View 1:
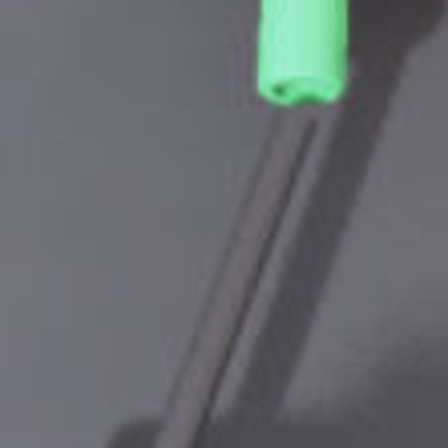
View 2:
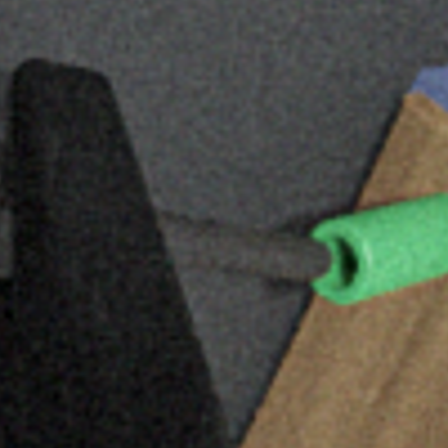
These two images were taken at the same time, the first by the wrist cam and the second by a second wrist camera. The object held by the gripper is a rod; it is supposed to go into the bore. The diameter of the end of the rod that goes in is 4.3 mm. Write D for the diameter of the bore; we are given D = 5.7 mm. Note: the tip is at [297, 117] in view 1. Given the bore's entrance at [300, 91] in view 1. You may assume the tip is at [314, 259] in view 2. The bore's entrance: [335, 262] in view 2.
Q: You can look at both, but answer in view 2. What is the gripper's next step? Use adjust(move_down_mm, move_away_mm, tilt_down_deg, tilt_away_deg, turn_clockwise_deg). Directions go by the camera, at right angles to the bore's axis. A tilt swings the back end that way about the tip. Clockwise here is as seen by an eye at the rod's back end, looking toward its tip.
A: adjust(0.9, -0.7, 11, 13, 0)
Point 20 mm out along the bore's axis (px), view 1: [292, 282]
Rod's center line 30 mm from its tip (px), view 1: [197, 386]
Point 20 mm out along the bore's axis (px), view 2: [204, 298]
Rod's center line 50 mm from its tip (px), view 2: [9, 211]
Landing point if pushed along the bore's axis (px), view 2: [328, 255]
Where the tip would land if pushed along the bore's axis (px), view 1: [298, 95]
